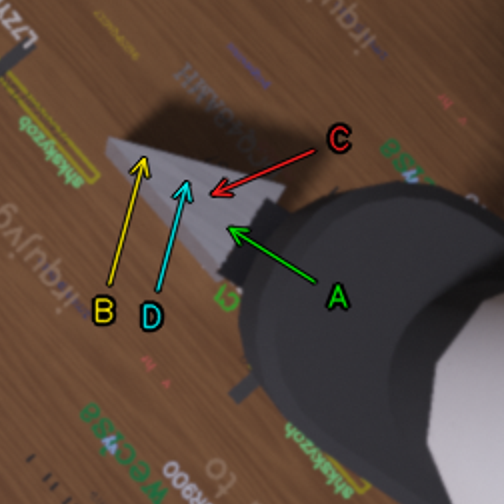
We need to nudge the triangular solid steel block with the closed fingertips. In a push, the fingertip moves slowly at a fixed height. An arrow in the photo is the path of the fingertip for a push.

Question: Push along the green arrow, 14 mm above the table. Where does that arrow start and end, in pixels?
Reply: From (314, 281) to (230, 228)

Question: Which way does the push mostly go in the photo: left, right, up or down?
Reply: left

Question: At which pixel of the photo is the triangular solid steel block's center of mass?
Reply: (201, 205)

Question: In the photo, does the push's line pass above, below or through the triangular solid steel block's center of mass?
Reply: Through it

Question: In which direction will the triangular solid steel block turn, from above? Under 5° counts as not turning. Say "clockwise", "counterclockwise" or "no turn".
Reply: no turn
